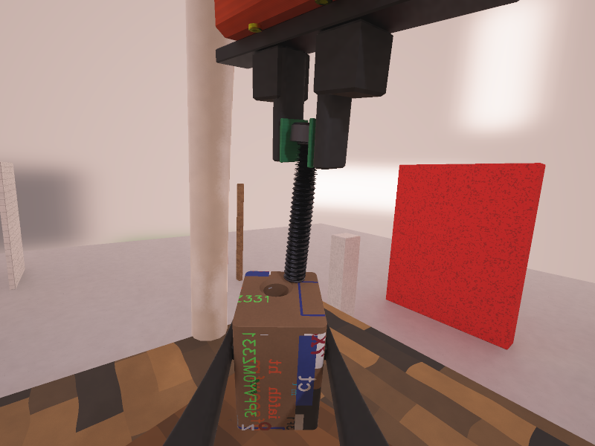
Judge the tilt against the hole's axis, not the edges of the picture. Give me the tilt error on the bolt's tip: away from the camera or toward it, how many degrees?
Toward the camera, 4.2°
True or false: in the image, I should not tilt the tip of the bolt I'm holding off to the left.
True
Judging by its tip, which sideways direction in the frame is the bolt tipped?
Left
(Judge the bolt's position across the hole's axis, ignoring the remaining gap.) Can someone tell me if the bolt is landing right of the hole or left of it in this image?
It's landing right of it.
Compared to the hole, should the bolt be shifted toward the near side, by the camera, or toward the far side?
Toward the near side, 7 mm.
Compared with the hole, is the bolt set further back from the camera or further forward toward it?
Further back
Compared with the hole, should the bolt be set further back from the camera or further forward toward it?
Further forward
